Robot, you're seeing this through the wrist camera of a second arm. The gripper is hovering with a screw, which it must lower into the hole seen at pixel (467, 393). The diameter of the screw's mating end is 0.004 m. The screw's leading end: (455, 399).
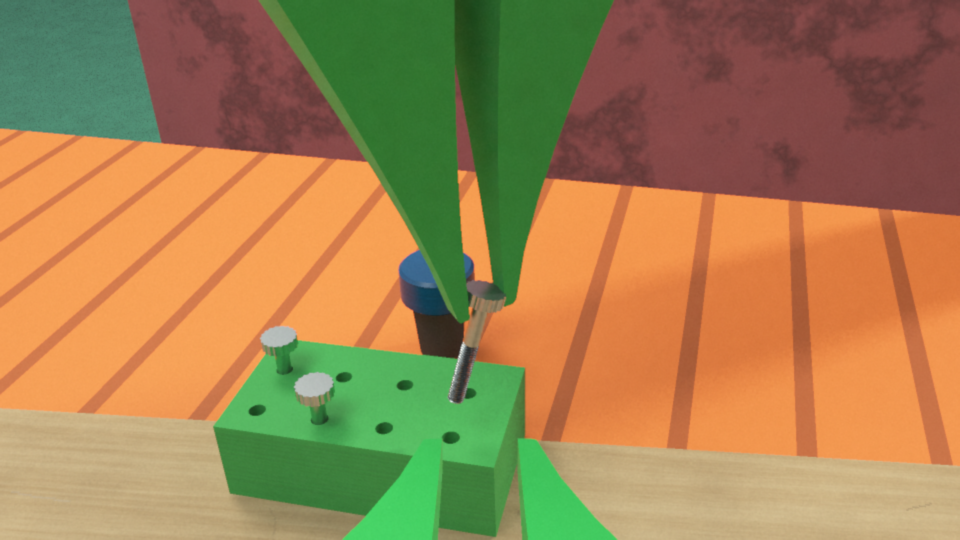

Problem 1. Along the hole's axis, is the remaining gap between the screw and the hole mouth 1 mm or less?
No

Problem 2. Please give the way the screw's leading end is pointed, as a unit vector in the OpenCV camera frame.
[-0.24, 0.88, 0.41]

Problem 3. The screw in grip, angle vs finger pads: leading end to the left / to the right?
Left

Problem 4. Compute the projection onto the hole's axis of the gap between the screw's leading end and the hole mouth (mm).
11.3

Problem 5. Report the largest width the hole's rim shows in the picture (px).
17

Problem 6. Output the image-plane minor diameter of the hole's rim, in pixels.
11

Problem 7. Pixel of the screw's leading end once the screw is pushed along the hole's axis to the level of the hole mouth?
(457, 435)

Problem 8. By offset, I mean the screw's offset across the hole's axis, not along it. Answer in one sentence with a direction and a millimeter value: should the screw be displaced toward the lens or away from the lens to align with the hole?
It should be displaced 15.6 mm away from the lens.

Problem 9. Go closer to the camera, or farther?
Farther.

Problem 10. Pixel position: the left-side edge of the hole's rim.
(459, 393)

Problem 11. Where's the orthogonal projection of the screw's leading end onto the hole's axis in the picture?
(466, 358)

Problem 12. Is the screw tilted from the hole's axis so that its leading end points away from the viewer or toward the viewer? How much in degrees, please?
6 deg toward

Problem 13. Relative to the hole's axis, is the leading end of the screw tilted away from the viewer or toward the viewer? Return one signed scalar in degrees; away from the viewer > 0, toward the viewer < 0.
-6
